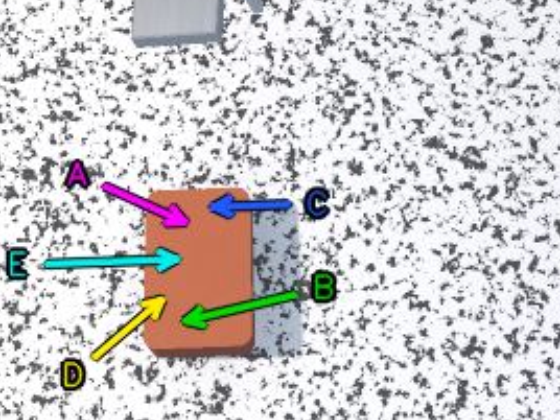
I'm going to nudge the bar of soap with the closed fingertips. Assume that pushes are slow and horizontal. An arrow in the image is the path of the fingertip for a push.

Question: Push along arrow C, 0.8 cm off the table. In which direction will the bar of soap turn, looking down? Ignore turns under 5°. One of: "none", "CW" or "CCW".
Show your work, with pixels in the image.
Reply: The push goes from (287, 204) to (213, 207).
In the image, it goes mostly left.
The center of mass is at (200, 272).
The push's line passes above the center of mass.
Pushing left, above the center of mass, turns it counterclockwise.
Answer: CCW
